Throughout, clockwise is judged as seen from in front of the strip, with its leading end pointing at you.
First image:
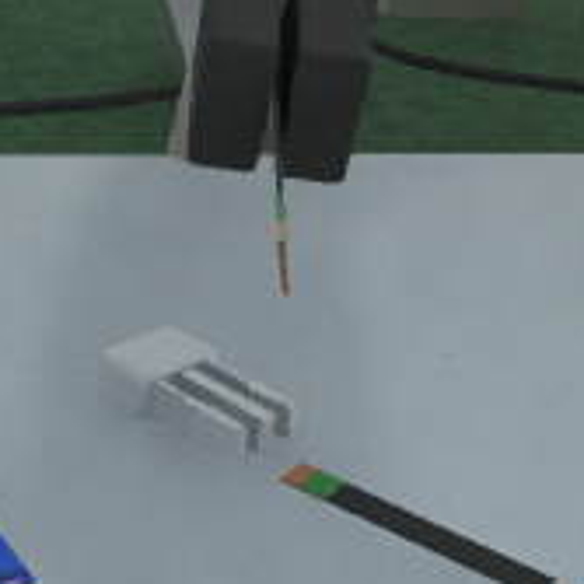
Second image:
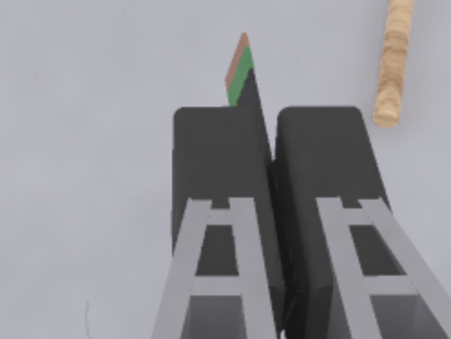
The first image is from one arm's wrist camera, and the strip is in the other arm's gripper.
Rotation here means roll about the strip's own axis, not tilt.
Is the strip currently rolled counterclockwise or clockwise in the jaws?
Counterclockwise
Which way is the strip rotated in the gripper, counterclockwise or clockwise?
Counterclockwise
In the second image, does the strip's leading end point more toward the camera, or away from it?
Away
